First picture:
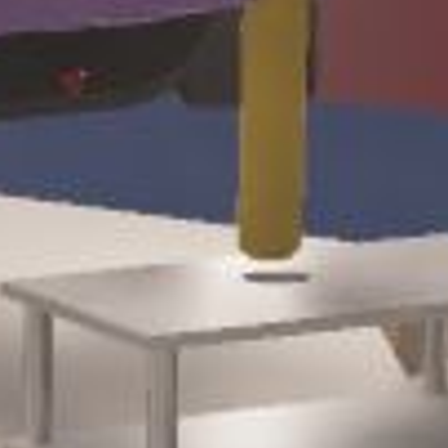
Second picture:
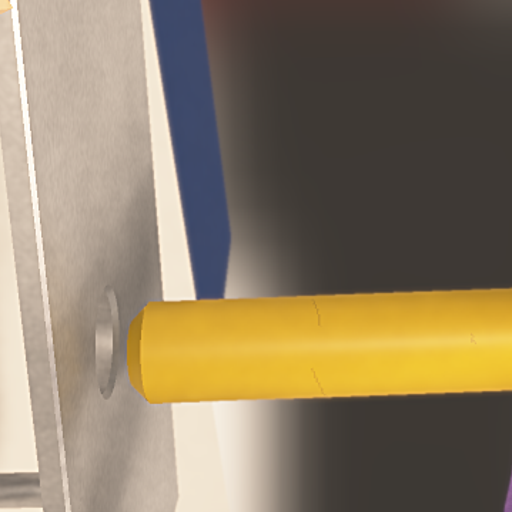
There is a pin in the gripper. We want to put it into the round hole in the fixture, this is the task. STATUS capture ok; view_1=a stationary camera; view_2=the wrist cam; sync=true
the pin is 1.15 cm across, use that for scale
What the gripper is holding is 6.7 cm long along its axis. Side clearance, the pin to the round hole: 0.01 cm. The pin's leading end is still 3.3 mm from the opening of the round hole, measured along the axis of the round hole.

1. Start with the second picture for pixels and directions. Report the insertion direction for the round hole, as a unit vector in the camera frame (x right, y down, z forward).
[-1.00, 0.01, -0.04]
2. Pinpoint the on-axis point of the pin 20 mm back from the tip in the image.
(310, 346)
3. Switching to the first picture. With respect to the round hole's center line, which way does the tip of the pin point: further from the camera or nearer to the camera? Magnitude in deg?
1 degree nearer
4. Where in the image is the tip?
(268, 258)
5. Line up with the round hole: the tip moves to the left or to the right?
right
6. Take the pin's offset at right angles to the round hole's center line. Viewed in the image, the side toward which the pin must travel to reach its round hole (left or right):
Right
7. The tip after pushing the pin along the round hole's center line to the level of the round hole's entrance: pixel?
(268, 276)
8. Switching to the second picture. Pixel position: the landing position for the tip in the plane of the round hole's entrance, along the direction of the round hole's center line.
(105, 353)
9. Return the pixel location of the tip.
(134, 353)
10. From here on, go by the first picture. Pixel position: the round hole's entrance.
(276, 277)
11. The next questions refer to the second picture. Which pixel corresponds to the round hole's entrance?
(107, 341)
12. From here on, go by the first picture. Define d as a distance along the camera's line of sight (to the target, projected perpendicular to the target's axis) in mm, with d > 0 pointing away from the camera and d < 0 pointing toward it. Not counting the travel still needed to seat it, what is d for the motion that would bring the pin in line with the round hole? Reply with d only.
-1.2
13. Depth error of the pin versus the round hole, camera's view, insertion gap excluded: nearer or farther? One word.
farther
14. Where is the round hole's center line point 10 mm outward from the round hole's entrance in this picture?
(276, 222)
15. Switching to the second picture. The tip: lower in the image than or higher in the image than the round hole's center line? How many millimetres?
1.3 mm lower
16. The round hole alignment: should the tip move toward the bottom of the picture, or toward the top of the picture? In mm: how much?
1.3 mm up
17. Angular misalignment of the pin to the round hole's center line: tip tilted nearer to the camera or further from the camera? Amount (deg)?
1 degree further
